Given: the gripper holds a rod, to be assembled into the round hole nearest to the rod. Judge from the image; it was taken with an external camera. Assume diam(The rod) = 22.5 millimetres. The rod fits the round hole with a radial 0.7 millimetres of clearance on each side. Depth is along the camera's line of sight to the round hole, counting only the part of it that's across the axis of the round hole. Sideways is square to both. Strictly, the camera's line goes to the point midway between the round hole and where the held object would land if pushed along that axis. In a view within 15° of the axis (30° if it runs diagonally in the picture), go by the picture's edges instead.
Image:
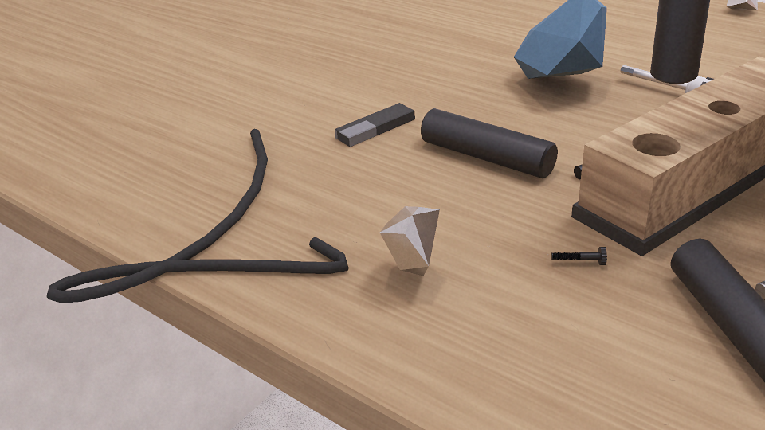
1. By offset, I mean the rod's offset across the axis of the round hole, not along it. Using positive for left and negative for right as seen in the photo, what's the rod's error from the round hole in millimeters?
-3 mm

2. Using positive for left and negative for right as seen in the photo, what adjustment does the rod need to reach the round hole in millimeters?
+3 mm

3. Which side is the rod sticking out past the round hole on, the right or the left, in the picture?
right

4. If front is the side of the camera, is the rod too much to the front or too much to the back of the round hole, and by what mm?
Too much to the back, 3 mm.
